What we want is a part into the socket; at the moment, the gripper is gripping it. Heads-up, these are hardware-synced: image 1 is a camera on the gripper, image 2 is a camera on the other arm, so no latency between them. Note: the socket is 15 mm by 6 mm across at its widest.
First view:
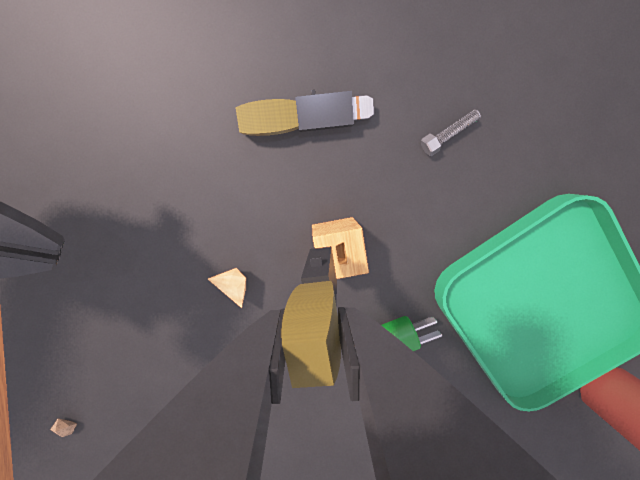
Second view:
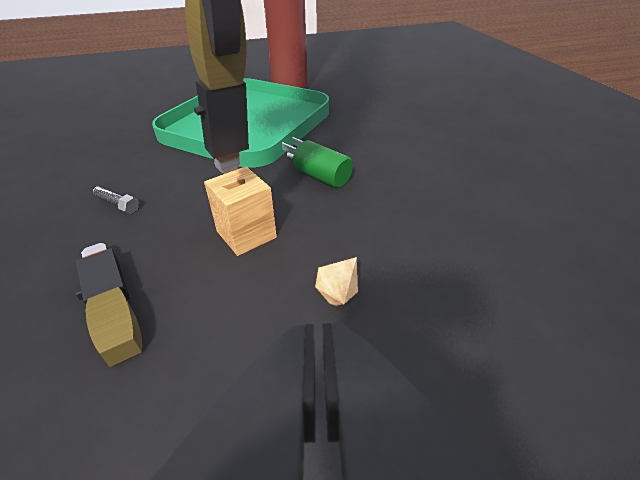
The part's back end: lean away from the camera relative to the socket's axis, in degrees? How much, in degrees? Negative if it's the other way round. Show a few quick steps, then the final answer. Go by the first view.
Leading end at (325, 256)
50 mm back along its center line: (318, 296)
If it were straight, that would be at (331, 289)
The difference has a component of 3.8 px away from the camera
At about 2.17 px/mm, that's 3.8 / 2.17 = 1.8 mm
Its back end leans asin(1.8 / 50) = 2° that way, so its leading end points toward the camera
Final answer: 2
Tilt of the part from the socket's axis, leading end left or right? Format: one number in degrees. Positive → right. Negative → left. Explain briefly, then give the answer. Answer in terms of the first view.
Leading end at (325, 256)
50 mm back along its center line: (318, 296)
If it were straight, that would be at (331, 289)
The difference has a component of 14.2 px left
At about 2.33 px/mm, that's 14.2 / 2.33 = 6.1 mm
Its back end leans asin(6.1 / 50) = 7° that way, so its leading end points right
Final answer: 7
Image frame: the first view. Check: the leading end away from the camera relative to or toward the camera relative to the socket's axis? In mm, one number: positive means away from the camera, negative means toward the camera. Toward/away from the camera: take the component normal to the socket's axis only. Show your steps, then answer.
The first view: leading end at (325, 256), socket at (341, 254)
The second view: leading end at (229, 170), socket at (235, 183)
Let g be the gap along the axis, d the offset away from the first view's camera, and s the offset to the right in the first view
s ≈ -10.1 mm
In the first view it looks -2.4 mm out along the axis: 0.3 g + 0.95 d + 0.08 s = -2.4
In the second view it looks 8.3 mm out along the axis: 0.84 g + 0.24 d + 0.48 s = 8.3
Solving: g = 17.7 mm, d = -7.3 mm
Final answer: -7.3
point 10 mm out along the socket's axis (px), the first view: (343, 259)
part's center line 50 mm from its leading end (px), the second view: (221, 85)
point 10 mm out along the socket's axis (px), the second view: (232, 170)
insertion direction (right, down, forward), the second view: [0.01, 0.74, 0.67]
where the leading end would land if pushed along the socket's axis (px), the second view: (234, 195)
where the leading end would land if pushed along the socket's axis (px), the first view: (323, 248)
